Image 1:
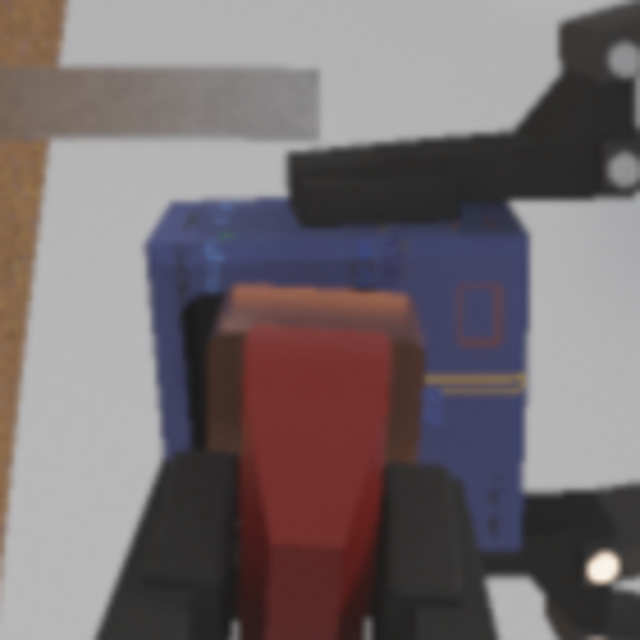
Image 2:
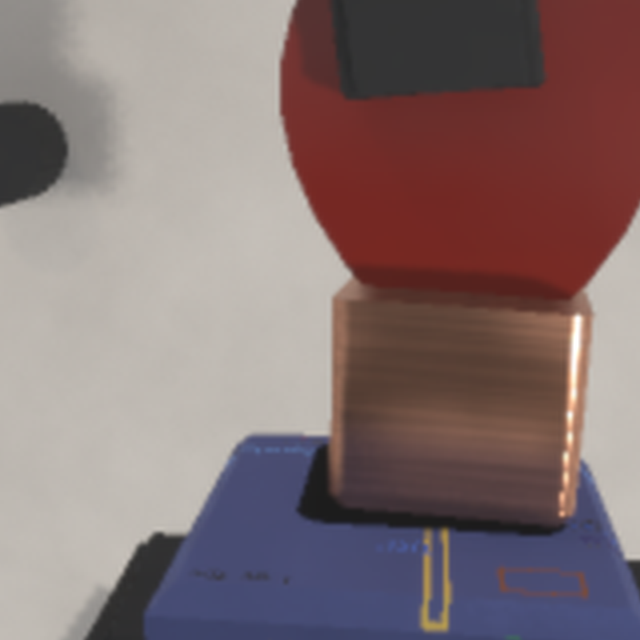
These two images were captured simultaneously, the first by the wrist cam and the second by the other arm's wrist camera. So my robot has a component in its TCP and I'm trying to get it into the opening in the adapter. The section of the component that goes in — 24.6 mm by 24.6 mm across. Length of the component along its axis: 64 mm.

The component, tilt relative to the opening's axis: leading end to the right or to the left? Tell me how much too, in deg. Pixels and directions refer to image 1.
0°
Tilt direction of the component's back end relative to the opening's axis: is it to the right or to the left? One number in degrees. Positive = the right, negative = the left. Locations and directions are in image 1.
0
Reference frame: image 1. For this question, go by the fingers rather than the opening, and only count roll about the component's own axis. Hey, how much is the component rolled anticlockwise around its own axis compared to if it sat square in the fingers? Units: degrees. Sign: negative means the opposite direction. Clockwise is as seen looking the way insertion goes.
0
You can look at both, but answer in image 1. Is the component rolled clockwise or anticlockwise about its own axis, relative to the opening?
Clockwise
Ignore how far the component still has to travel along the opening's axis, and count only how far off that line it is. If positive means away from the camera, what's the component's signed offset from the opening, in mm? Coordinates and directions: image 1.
-3.1 mm
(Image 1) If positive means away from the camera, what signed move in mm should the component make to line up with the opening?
+3.1 mm
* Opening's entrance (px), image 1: (290, 391)
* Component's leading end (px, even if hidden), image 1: (316, 377)
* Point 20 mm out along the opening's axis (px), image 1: (284, 449)
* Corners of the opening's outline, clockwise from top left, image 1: (178, 294), (394, 288), (396, 486), (193, 488)
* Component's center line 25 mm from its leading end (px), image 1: (312, 450)
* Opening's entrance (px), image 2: (431, 483)
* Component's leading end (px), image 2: (457, 478)
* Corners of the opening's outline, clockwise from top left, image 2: (318, 440), (544, 453), (569, 538), (292, 521)
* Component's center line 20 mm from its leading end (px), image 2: (467, 296)
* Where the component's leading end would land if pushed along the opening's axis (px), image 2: (456, 495)
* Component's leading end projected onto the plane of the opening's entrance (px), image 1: (316, 372)
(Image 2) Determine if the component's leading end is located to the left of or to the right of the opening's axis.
Right
